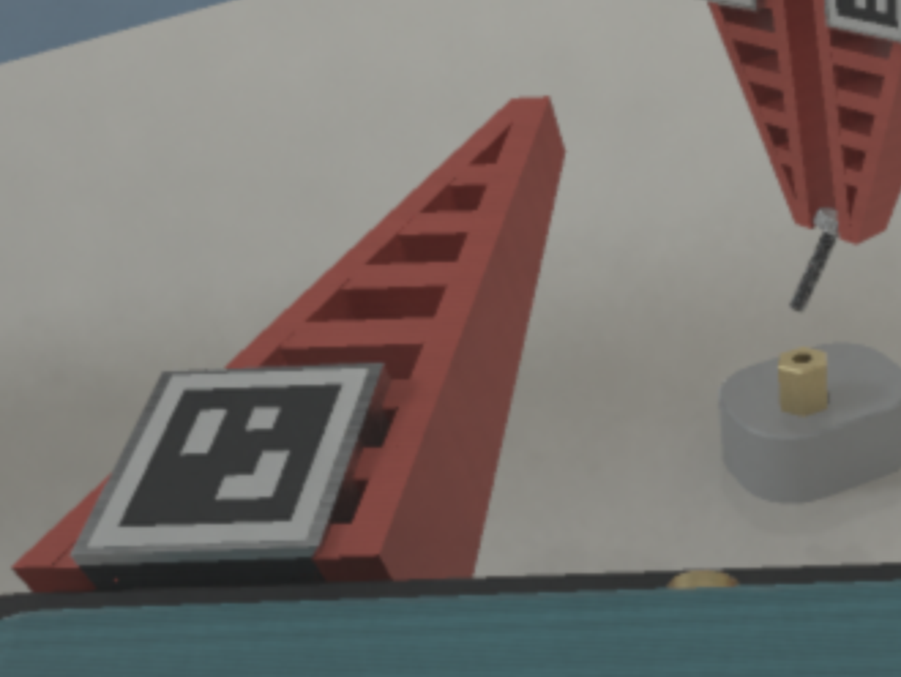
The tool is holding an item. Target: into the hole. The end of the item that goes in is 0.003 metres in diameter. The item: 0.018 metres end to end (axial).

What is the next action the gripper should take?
Tilt the item's back end 26° to the left and 7° toward the viewer, pivoting on its lower end. Move the item 1 mm to the right and 1 mm away from the viewer. Then guide it straight in.
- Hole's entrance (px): (802, 358)
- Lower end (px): (796, 308)
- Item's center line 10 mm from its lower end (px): (819, 257)
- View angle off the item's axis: 72°
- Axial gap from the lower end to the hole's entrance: 10 mm
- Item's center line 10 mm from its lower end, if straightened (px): (793, 255)
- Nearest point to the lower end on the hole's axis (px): (799, 305)
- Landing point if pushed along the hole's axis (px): (798, 361)
